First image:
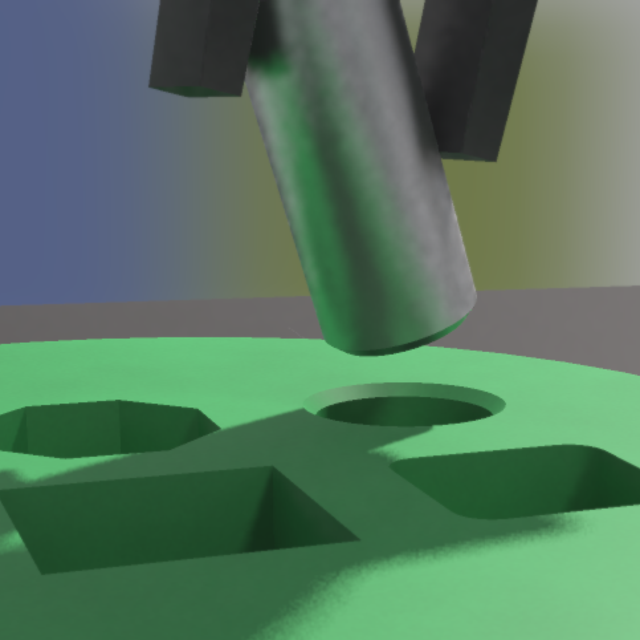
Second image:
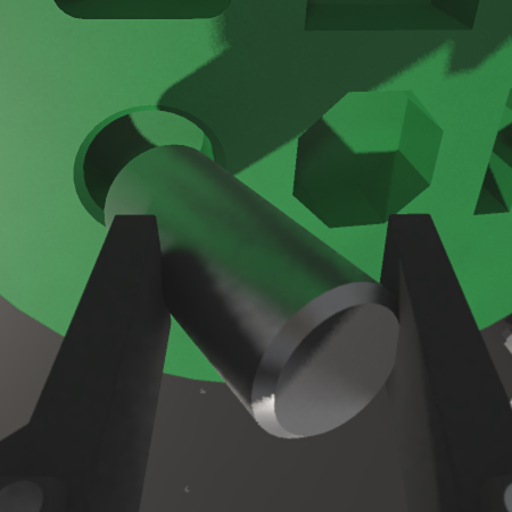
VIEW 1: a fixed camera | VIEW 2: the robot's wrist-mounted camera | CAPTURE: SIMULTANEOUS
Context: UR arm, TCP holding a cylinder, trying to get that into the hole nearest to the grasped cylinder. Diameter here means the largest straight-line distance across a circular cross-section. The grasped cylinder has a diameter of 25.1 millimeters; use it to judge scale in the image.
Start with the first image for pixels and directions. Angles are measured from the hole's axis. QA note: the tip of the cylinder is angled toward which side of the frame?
Right
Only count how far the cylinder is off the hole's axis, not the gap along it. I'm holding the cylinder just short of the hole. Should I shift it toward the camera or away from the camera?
I should shift it away from the camera.
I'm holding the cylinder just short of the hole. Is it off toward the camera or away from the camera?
It's off toward the camera.
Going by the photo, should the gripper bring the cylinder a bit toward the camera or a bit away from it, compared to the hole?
A bit away from the camera, 1.4 mm.
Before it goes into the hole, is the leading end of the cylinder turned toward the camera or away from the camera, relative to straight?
away
